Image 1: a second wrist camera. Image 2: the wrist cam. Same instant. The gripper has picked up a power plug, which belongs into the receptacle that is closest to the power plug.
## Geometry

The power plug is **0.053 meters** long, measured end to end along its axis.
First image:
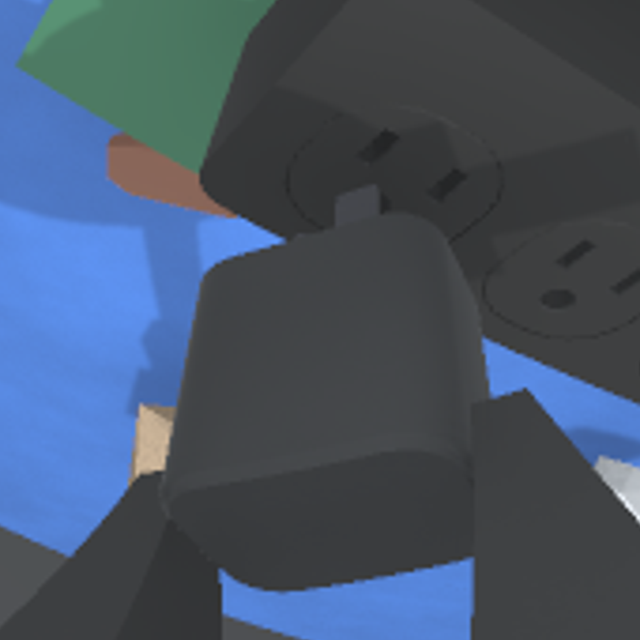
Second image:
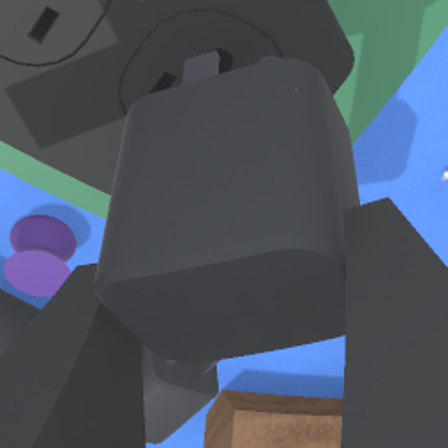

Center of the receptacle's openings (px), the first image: (392, 186)
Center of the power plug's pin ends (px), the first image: (342, 231)
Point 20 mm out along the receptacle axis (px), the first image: (378, 290)
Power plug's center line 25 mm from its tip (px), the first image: (339, 350)
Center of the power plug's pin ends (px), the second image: (240, 72)
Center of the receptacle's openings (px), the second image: (202, 84)
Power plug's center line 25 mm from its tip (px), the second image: (238, 168)
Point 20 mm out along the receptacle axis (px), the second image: (209, 142)
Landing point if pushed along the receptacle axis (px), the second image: (237, 59)
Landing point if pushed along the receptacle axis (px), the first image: (346, 206)
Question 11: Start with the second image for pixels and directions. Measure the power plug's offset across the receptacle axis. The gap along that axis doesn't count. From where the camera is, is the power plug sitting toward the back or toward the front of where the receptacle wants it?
front
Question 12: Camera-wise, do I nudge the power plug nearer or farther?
farther
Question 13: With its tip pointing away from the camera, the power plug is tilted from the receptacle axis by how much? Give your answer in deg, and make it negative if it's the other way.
-9
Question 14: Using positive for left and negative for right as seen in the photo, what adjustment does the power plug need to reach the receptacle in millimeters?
+7.7 mm
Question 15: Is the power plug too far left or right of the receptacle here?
right
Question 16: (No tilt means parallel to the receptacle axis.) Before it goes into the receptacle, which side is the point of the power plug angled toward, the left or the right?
It's angled toward the right.
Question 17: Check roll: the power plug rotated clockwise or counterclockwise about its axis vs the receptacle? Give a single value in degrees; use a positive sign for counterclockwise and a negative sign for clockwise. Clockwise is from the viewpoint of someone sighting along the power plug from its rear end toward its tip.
-33
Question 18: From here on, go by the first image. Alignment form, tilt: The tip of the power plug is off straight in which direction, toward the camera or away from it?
The tip is off straight by 10° away from the camera.
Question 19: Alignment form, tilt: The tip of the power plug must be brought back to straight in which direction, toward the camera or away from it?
The tip must be brought back 10° toward the camera.
